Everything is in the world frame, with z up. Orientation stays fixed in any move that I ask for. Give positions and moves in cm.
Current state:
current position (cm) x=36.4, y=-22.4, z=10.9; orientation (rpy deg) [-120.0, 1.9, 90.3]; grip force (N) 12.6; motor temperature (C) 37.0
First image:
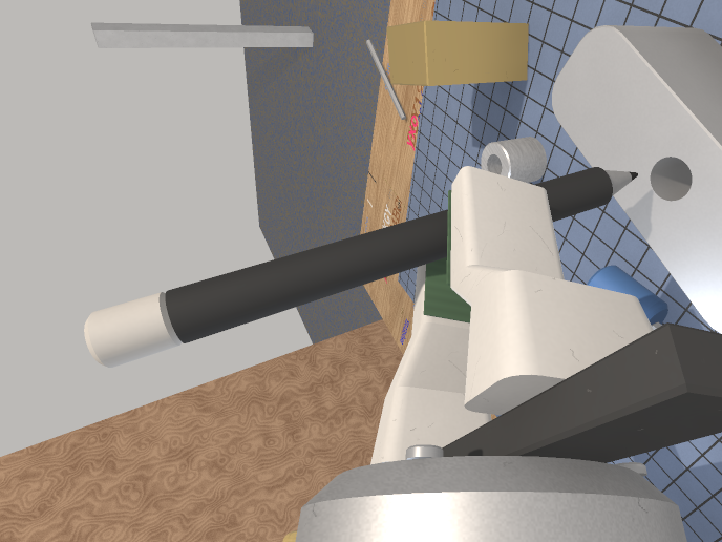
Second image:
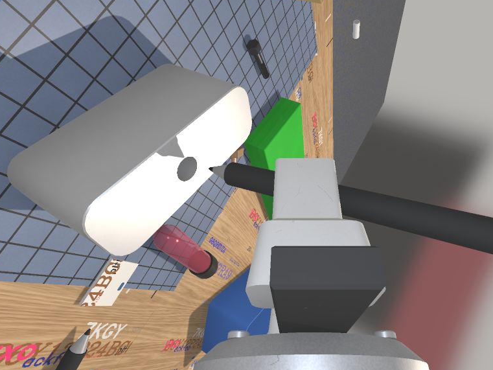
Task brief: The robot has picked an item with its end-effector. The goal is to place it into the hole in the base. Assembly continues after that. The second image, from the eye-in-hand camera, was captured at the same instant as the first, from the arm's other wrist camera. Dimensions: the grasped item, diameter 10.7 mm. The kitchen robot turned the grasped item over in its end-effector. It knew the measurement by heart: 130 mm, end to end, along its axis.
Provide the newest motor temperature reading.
37.0 C
